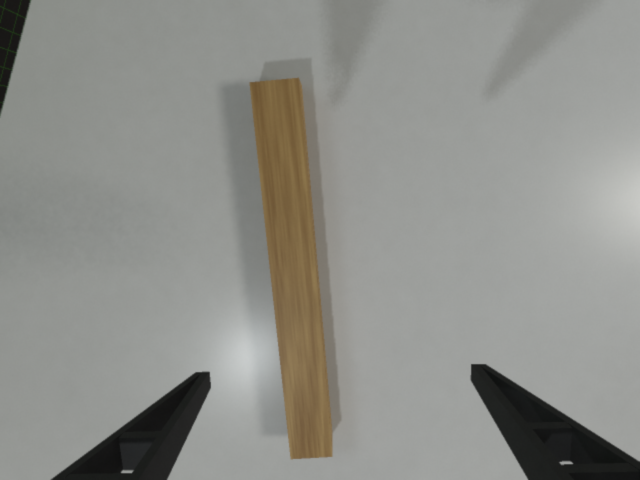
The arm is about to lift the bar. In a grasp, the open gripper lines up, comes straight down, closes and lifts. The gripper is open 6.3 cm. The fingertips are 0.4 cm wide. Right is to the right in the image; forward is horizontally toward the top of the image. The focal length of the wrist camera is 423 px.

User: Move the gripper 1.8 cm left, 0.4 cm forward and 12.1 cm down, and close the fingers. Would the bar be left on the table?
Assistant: No.
